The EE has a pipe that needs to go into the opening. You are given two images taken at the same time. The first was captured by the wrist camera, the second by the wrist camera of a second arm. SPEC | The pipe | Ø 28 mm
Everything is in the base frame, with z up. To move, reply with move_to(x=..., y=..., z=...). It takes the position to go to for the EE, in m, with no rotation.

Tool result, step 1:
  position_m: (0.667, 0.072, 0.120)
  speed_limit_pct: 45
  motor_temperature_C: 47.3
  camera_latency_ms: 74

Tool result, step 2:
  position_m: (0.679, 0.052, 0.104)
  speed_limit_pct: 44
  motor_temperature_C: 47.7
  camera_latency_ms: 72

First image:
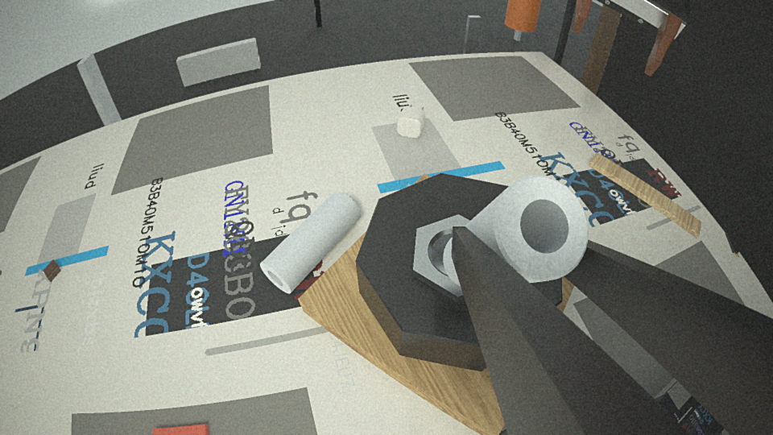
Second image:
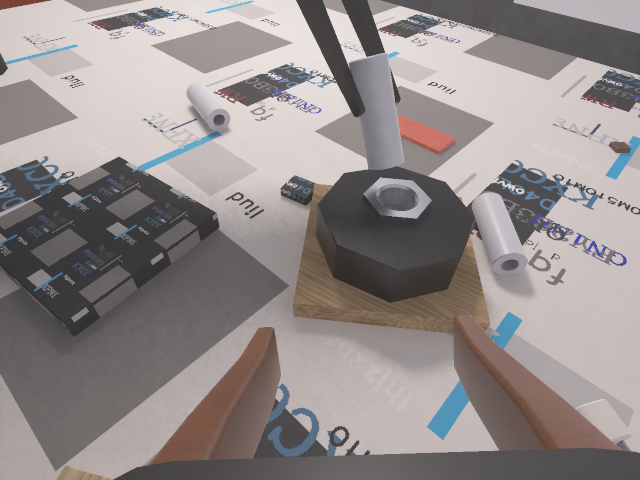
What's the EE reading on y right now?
0.052 m

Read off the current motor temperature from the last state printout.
47.7 C

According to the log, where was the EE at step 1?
(0.667, 0.072, 0.120)
